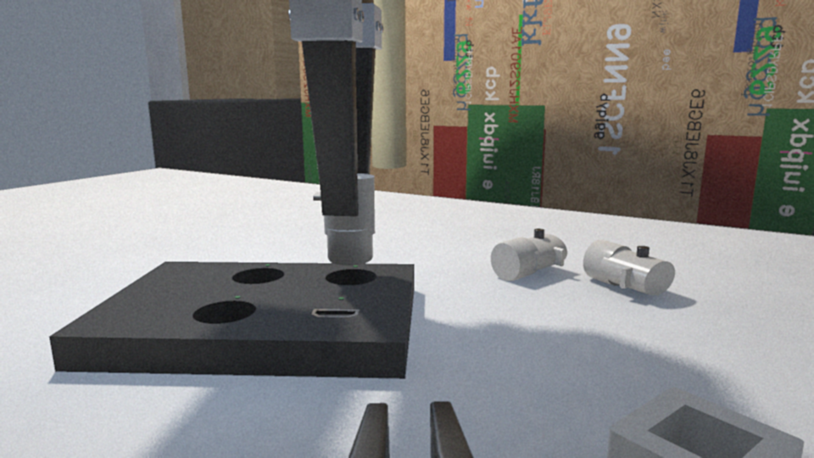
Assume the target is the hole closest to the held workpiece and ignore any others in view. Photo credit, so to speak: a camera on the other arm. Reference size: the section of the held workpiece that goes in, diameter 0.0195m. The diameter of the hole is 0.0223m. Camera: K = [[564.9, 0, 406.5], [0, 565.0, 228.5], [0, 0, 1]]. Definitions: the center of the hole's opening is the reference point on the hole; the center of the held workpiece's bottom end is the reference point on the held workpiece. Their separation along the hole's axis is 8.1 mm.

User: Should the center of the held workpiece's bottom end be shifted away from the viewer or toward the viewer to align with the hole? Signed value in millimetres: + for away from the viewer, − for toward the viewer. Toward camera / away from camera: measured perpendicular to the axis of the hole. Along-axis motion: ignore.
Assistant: 0
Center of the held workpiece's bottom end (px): [350, 258]
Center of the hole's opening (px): [351, 276]
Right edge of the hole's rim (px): [376, 275]
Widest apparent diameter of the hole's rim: 52 px
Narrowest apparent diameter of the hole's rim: 17 px
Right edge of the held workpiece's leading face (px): [372, 258]
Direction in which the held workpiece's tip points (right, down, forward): [0.00, 0.97, 0.24]
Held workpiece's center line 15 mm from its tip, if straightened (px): [349, 224]
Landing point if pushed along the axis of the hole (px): [351, 276]
